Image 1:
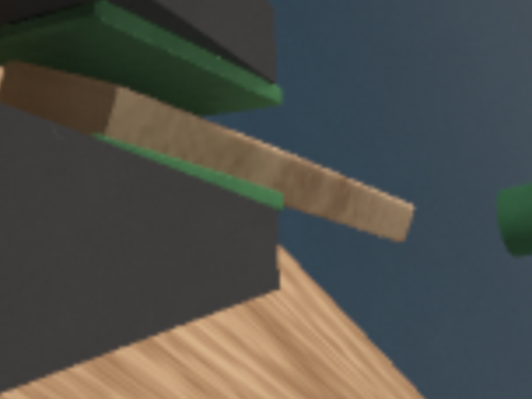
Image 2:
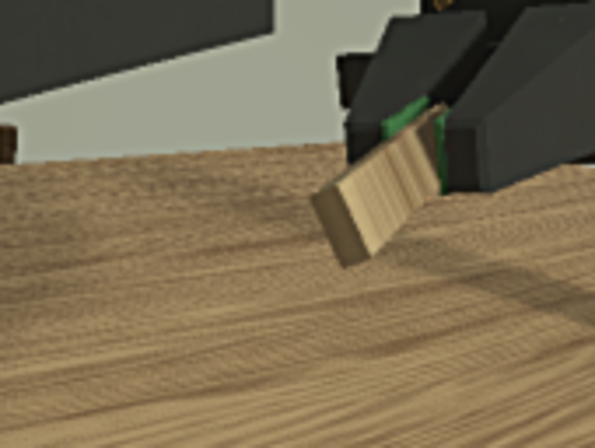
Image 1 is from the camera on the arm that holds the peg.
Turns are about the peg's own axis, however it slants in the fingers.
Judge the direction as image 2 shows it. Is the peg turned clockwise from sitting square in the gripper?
no
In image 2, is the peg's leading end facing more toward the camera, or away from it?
toward
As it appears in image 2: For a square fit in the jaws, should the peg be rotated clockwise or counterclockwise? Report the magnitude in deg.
clockwise, 20 degrees
